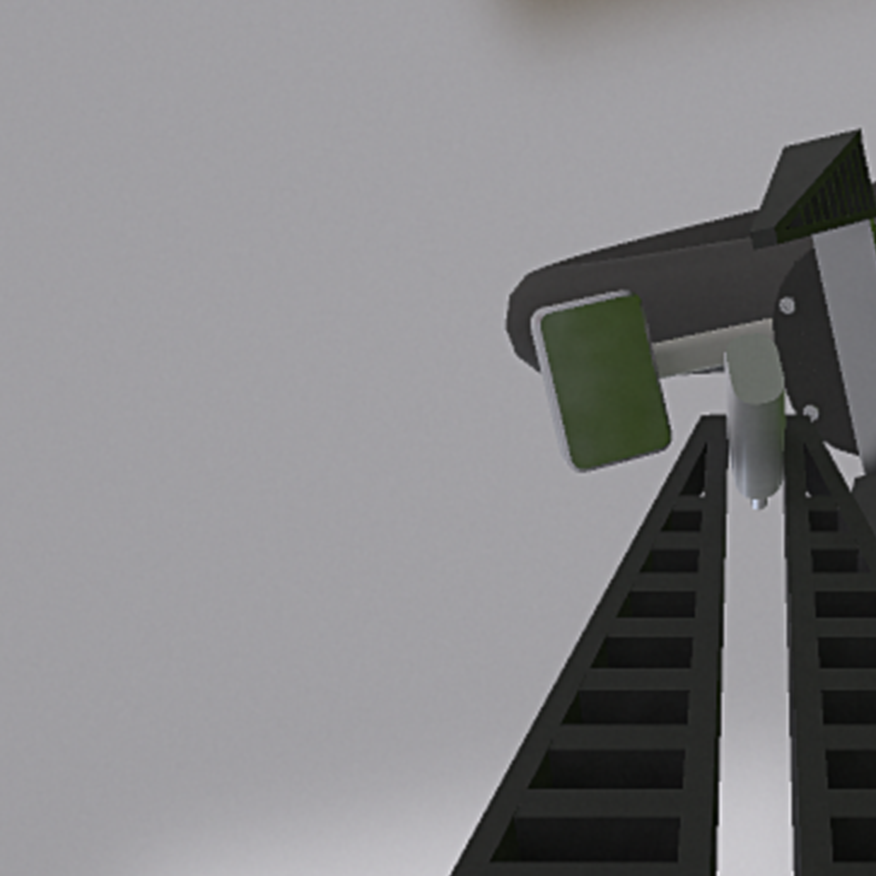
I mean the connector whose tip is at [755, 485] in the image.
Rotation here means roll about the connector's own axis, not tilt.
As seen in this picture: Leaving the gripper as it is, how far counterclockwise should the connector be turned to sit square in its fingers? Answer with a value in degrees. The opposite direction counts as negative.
-11
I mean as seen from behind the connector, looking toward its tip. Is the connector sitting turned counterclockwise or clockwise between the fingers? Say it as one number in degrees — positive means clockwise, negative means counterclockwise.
-11
